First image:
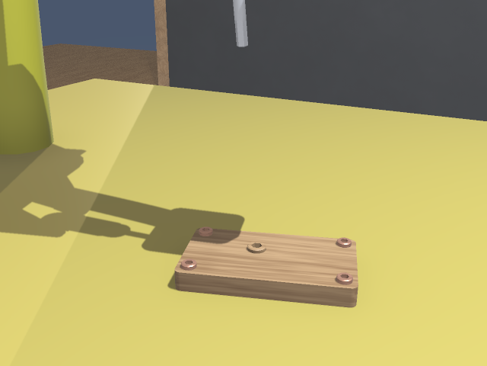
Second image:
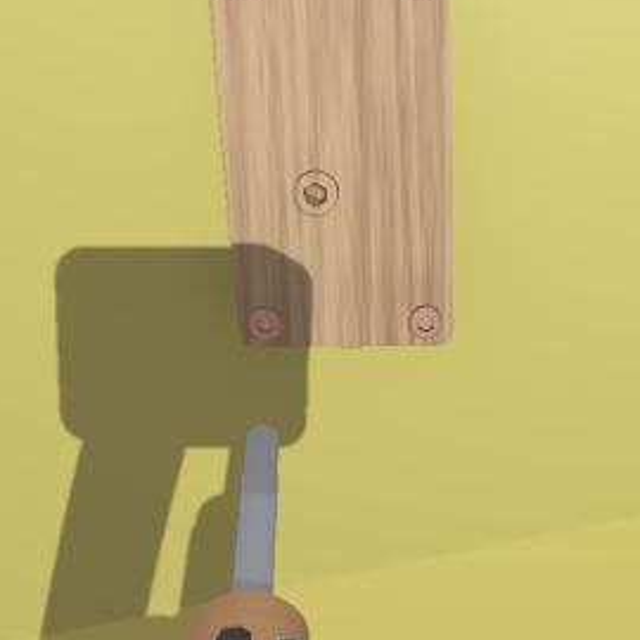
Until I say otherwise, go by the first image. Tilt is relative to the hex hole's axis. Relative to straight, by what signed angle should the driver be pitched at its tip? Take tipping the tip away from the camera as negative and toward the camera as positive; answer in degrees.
+3.5°
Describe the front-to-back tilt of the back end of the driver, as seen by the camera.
Leaning toward the camera
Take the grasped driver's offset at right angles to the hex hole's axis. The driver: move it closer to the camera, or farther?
Closer
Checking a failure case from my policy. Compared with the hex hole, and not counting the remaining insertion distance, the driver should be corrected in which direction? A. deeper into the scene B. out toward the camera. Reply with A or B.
B
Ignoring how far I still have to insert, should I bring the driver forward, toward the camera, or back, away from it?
I should bring it forward.
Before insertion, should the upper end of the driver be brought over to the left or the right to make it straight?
right
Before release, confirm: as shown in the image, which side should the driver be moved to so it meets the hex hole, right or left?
Right
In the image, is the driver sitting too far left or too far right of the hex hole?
Left
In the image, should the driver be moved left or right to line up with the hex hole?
Right
